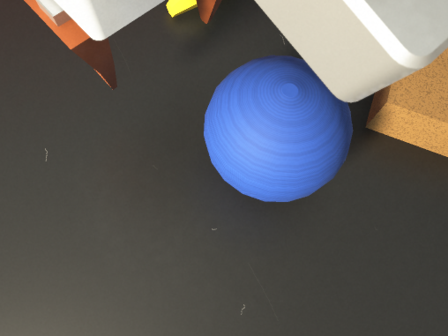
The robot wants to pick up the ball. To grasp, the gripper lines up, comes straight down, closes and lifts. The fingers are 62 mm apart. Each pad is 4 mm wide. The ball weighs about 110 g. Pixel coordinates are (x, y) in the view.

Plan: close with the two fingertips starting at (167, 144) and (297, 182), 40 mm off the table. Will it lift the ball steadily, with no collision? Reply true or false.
false
